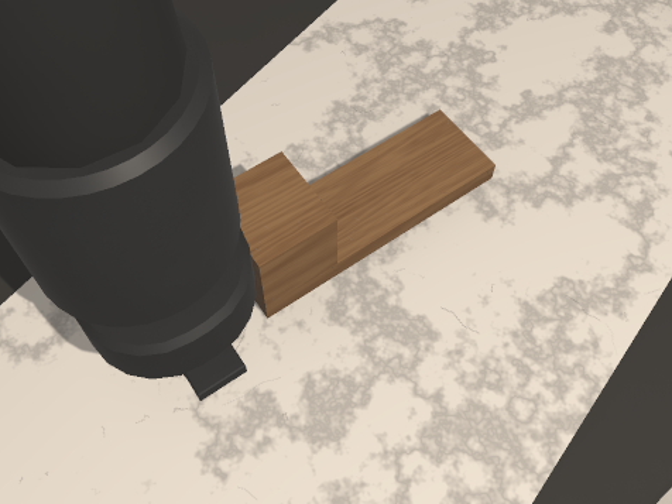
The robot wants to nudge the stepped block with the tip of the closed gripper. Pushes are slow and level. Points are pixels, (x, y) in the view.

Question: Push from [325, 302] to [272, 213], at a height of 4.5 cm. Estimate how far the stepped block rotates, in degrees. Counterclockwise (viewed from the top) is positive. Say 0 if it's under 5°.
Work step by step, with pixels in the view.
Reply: In the view, it goes mostly up.
The center of mass is at [319, 217]. Projected to the push's height, it's at [318, 185].
The push's line passes left of the center of mass.
Pushing up, left of the center of mass, turns it clockwise.
Answer: -19
